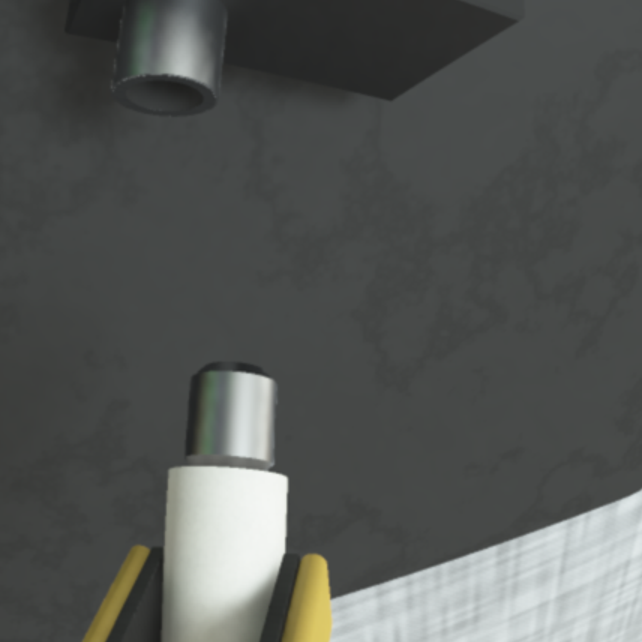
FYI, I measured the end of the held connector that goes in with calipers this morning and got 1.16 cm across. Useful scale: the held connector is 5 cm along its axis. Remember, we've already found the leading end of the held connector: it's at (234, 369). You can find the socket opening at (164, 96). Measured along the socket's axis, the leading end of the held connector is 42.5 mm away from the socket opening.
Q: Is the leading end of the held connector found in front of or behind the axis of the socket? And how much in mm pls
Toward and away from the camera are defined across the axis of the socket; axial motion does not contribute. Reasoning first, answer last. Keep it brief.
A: Tip at (234, 369), socket at (164, 96)
Gap along the axis ≈ 42.5 mm
Pushed straight in, it lands at (251, 71)
Its miss has a component of 31.1 px toward the viewer
Scale that way ≈ 2.7 px/mm
Offset = 31.1 / 2.7 = 11.5 mm
Answer: 11.5 mm in front
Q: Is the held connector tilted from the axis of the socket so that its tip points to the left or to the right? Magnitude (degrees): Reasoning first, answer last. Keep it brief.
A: Tip at (234, 369)
30 mm back along its center line: (223, 599)
If it were straight, that would be at (234, 595)
The difference has a component of 13.4 px to the left
At about 7.69 px/mm, that's 13.4 / 7.69 = 1.7 mm
Its tail end leans asin(1.7 / 30) = 3° that way, so its tip points to the right
Answer: 3° right
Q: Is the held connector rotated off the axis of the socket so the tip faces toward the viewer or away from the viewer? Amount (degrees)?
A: 10° away
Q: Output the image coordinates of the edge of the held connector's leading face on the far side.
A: (232, 376)
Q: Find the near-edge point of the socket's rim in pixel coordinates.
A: (164, 80)
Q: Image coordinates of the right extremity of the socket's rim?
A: (203, 98)
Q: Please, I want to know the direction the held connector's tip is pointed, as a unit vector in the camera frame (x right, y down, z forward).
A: [0.00, -0.95, 0.31]
